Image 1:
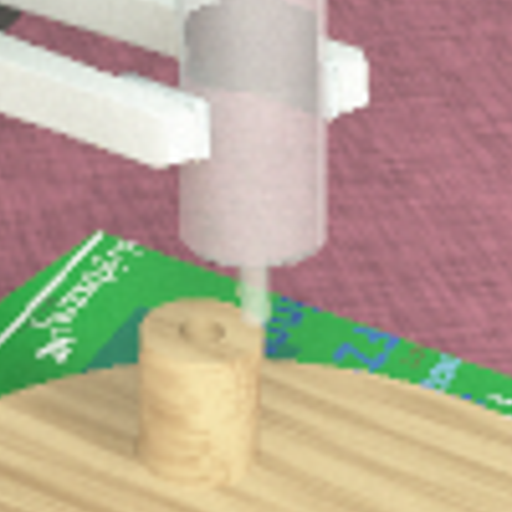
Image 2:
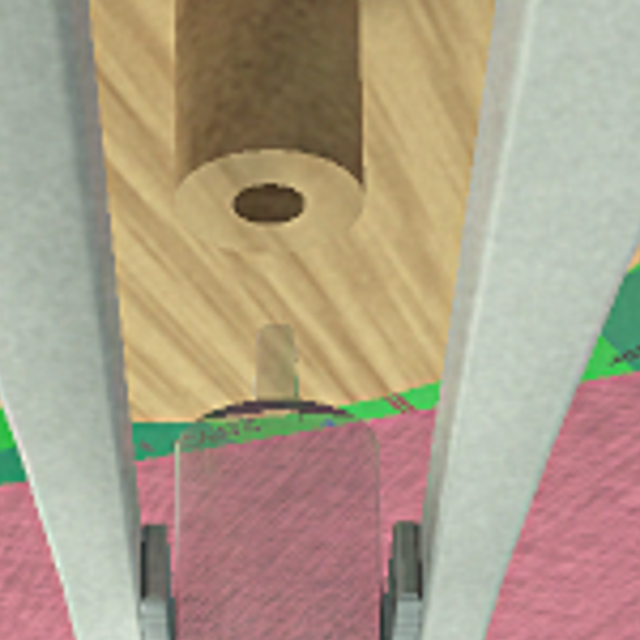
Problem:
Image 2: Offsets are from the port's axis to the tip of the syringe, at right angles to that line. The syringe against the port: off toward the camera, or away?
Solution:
away

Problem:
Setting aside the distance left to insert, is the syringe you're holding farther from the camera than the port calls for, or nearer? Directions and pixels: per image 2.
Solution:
Farther

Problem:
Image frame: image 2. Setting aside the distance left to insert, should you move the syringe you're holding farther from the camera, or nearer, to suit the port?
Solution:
Nearer

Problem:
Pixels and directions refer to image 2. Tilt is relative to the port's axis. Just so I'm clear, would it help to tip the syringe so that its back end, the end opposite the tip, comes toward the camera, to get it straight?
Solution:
No
